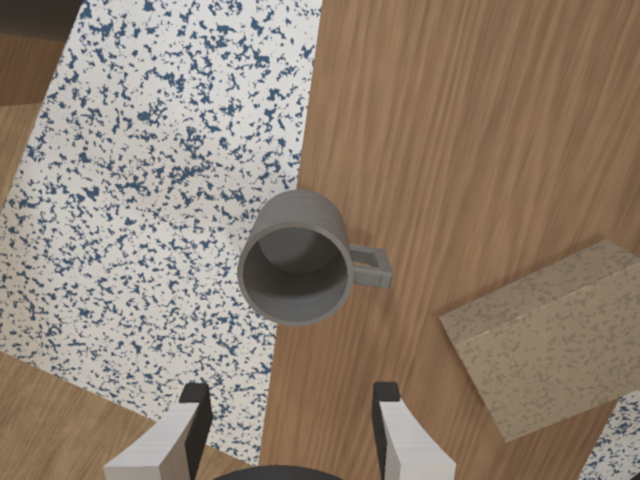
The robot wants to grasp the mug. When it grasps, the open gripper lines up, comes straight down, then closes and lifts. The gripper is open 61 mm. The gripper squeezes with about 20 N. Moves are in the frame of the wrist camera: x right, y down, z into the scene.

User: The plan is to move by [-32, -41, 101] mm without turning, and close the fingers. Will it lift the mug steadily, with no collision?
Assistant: Yes

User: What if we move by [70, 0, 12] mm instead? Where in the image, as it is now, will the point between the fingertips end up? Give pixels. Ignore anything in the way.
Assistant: [465, 390]
